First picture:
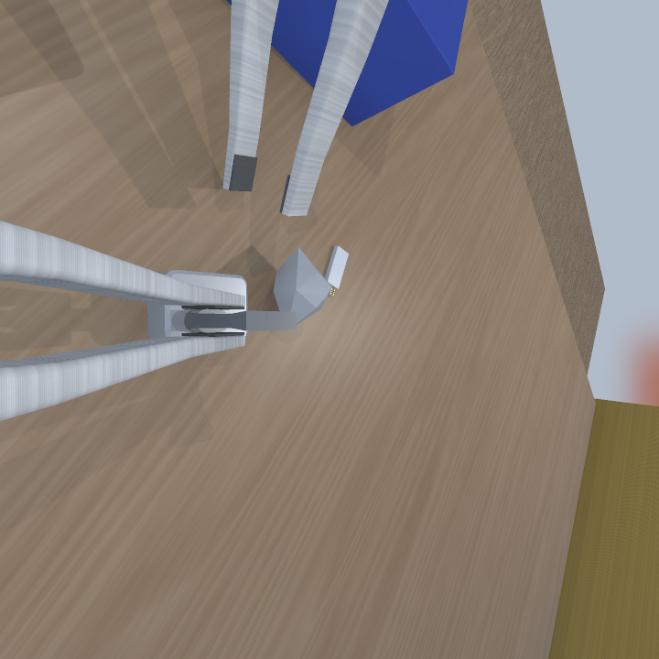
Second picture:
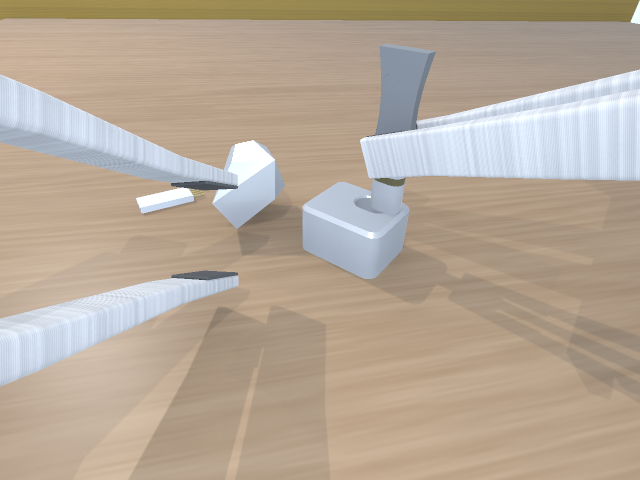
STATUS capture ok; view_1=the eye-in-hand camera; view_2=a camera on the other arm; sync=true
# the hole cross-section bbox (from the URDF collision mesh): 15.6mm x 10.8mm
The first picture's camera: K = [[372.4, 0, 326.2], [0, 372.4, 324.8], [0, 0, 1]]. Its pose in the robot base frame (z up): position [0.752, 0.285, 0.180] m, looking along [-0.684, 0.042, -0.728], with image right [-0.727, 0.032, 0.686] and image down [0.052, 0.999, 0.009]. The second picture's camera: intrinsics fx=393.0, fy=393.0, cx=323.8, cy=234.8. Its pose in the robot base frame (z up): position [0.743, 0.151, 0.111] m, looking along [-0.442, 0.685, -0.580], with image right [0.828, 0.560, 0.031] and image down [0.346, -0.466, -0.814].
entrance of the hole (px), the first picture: (200, 318)
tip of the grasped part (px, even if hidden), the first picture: (187, 320)
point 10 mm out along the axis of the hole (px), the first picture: (210, 318)
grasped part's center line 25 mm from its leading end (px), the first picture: (214, 320)
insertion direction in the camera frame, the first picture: [-0.69, -0.01, 0.73]
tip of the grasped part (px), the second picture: (384, 207)
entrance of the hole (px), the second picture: (372, 204)
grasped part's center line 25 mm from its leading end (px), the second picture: (392, 153)
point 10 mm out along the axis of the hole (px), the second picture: (374, 183)
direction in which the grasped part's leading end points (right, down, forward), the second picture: [-0.03, 0.81, 0.58]
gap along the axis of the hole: 0 mm
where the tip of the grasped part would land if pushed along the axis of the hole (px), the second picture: (384, 207)
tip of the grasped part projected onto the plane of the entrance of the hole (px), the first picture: (187, 320)
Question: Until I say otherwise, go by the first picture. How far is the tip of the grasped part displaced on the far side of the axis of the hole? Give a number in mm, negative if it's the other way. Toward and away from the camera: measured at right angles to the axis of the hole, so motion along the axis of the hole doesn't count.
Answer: -6
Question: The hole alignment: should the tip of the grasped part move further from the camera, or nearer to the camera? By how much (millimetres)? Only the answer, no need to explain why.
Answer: 6 mm further
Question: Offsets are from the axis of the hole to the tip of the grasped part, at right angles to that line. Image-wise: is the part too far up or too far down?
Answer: Too far down
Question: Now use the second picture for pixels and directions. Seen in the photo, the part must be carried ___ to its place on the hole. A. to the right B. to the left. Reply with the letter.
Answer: B
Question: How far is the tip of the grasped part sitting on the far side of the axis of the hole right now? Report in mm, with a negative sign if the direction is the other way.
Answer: -2
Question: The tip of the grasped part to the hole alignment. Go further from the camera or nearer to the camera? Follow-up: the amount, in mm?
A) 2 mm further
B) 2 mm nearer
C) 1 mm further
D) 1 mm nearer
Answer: A
